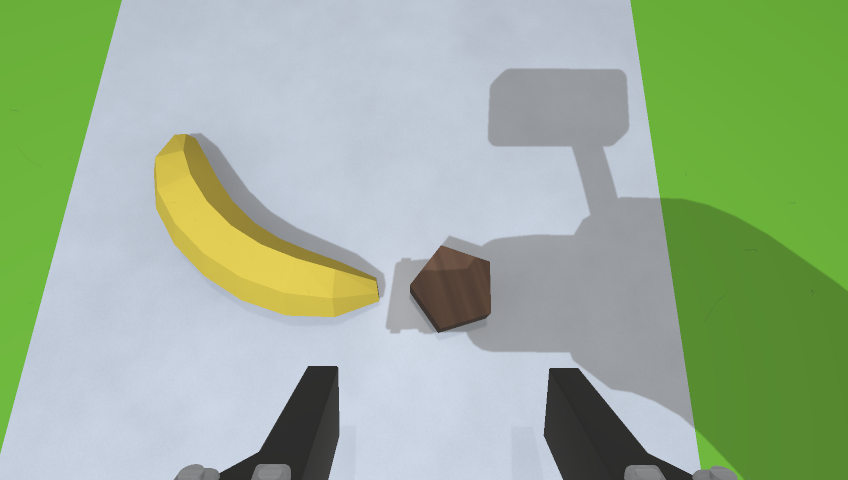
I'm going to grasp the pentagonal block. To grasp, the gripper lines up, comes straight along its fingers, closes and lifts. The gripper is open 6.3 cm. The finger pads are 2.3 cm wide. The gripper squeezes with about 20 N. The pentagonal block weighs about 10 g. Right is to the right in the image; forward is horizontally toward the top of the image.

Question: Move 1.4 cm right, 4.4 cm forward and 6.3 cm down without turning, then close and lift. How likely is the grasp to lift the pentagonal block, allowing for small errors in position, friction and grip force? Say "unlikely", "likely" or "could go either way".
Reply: could go either way
